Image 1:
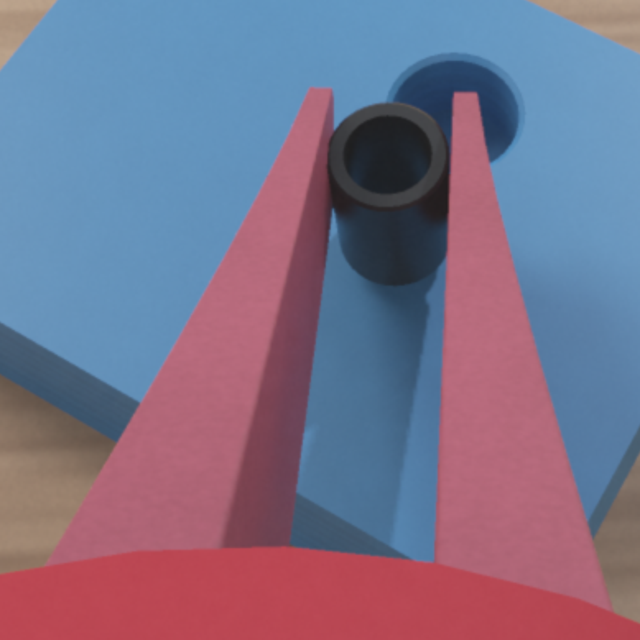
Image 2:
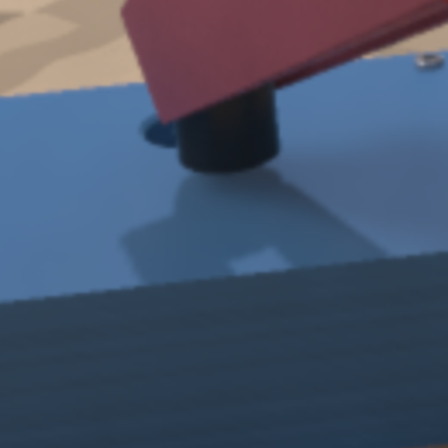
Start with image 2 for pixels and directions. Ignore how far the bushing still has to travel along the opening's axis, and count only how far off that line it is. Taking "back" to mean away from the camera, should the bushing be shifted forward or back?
back

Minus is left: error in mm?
3.1 mm

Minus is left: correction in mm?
-3.1 mm
